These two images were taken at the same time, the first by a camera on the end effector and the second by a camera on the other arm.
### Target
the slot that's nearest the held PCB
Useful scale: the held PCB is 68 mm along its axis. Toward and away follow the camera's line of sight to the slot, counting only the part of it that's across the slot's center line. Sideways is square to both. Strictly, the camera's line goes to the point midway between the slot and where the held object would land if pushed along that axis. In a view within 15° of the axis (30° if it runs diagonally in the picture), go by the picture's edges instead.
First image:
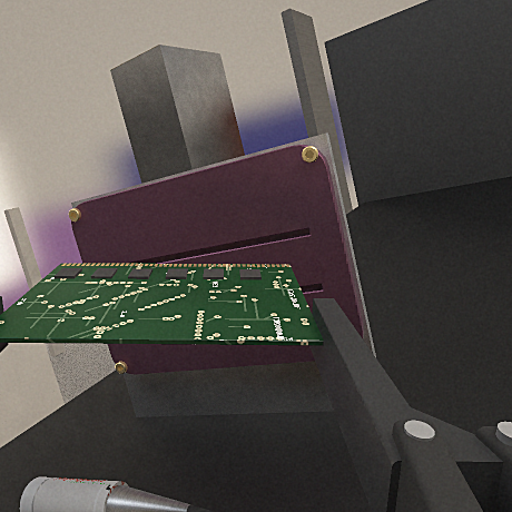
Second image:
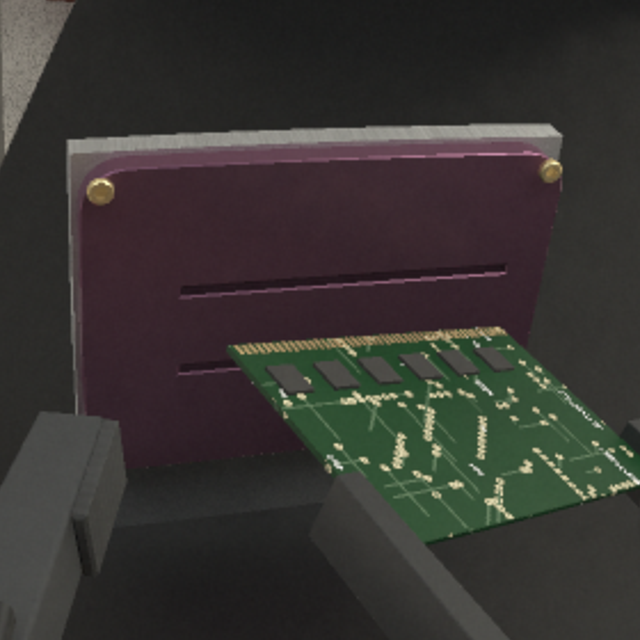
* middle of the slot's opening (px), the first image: (210, 250)
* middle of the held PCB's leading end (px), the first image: (175, 265)
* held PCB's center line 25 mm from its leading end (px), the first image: (167, 286)
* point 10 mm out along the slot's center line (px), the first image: (202, 255)
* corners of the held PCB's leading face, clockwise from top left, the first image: (67, 262), (283, 264), (283, 267), (67, 266)
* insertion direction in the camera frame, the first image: [0.35, -0.23, 0.91]
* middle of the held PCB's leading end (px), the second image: (377, 337)
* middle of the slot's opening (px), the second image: (350, 279)
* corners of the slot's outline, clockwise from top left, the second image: (185, 287), (503, 264), (501, 273), (185, 296)
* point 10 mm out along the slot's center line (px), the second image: (361, 298)
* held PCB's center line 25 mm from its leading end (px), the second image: (436, 396)
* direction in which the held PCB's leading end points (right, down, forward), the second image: [-0.57, -0.58, 0.58]
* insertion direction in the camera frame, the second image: [-0.31, -0.54, 0.78]
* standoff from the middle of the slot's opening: 0.0316 m
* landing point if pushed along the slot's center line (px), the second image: (341, 274)
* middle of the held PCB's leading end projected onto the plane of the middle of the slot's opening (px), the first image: (203, 247)
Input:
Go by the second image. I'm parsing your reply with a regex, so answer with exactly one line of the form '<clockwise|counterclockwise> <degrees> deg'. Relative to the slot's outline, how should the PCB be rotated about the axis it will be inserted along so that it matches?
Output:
counterclockwise 16 deg
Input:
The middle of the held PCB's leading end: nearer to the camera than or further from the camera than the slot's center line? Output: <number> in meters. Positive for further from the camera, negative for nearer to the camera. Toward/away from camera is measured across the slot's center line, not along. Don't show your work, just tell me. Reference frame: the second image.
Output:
-0.0033
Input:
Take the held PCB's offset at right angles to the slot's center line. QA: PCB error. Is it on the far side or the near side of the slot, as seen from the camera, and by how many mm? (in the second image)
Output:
Near side, 3.3 mm
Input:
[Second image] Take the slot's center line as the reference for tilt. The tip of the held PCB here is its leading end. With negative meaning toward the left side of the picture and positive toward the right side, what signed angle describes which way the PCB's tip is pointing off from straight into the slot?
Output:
-12°
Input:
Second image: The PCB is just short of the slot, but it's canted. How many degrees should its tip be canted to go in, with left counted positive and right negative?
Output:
-12°
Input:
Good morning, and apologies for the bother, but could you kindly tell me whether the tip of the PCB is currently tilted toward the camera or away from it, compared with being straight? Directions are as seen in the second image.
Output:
Toward
